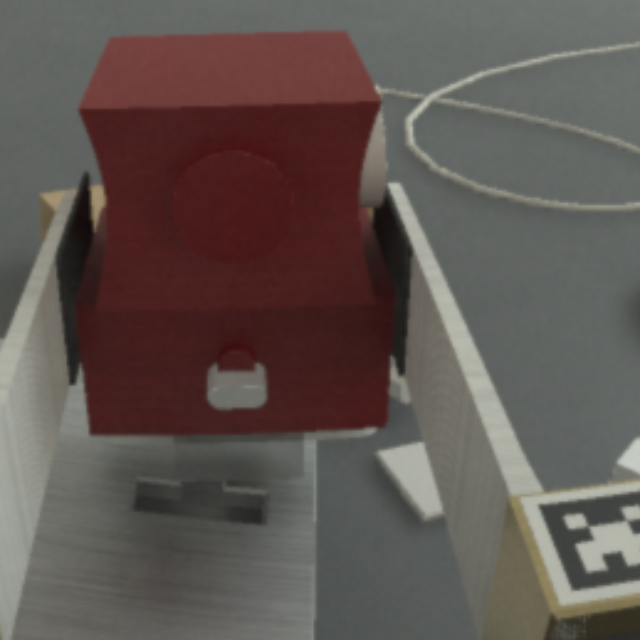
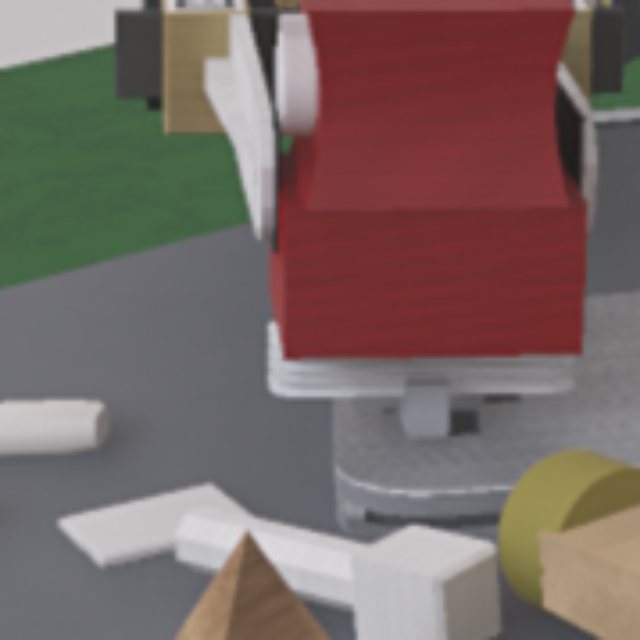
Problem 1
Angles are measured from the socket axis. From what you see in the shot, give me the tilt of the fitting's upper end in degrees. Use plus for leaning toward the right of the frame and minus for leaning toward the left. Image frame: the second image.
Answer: 6°
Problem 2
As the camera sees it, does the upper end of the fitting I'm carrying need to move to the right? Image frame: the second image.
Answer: No
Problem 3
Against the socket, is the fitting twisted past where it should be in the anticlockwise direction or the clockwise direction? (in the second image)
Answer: anticlockwise
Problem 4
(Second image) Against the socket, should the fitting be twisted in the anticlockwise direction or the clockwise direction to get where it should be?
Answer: clockwise
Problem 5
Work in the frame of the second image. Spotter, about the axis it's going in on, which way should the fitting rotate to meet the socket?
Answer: Clockwise
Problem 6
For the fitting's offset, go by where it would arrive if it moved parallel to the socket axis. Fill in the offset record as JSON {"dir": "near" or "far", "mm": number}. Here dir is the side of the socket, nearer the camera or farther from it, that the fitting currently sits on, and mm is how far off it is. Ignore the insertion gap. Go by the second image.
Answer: {"dir": "near", "mm": 7.7}
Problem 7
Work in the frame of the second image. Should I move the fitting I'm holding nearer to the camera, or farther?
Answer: I should move it farther.
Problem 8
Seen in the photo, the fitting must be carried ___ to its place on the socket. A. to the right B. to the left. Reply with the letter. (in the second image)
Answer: A
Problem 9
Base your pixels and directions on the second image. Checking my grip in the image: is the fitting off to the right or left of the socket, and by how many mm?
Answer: Left, 6.0 mm
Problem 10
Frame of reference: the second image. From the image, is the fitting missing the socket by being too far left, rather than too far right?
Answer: Yes
